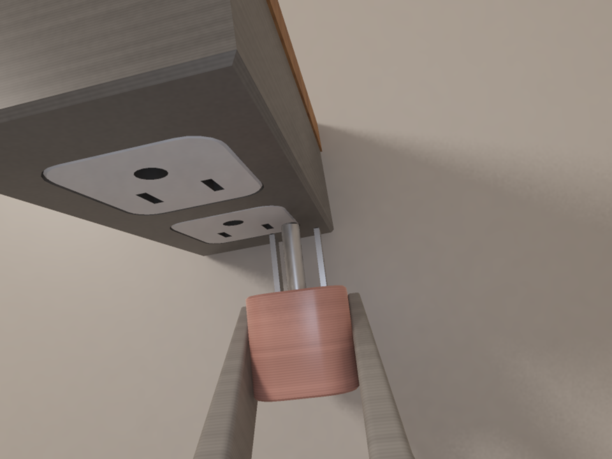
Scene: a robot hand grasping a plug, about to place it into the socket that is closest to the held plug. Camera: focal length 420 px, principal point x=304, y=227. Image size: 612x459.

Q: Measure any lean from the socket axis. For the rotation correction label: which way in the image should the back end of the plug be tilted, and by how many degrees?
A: Right, 2°

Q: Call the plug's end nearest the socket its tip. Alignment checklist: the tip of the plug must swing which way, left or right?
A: left

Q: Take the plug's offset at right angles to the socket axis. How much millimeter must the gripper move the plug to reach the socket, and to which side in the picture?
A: 14.1 mm to the left

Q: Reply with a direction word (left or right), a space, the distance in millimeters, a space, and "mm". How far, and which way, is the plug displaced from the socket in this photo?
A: right 14.1 mm

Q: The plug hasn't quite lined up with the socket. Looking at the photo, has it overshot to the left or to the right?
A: It has overshot to the right.
